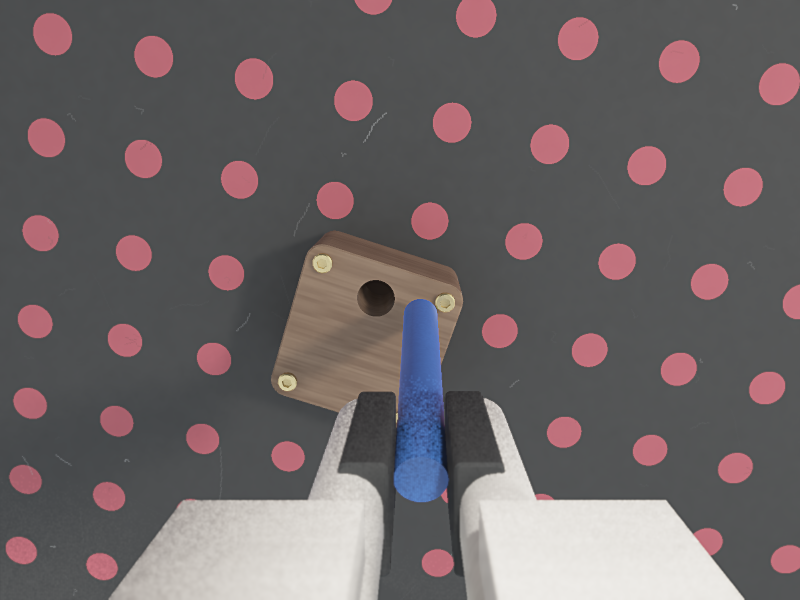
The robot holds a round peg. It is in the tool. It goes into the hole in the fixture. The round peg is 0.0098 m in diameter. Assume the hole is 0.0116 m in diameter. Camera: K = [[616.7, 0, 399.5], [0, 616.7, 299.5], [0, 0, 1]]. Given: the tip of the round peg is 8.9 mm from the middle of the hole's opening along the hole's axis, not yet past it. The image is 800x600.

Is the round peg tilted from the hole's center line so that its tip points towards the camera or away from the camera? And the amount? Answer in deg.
7° towards

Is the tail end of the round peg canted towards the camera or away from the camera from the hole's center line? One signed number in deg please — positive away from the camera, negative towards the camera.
7

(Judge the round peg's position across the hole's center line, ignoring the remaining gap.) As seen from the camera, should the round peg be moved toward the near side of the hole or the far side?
near

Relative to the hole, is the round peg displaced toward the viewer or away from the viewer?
Away from the viewer

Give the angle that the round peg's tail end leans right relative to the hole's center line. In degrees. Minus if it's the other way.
1

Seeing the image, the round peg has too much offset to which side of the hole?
The right

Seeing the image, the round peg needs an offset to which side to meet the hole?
The left
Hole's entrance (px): (375, 298)
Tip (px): (420, 314)
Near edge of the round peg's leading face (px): (422, 299)
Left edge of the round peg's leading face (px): (403, 312)
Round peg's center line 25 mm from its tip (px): (420, 353)
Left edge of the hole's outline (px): (357, 296)
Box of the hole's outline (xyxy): [357, 280, 394, 316]
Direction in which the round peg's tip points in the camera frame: [0.03, -0.37, 0.93]
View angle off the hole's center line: 15°
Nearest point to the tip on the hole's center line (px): (373, 306)
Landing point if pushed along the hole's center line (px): (420, 306)
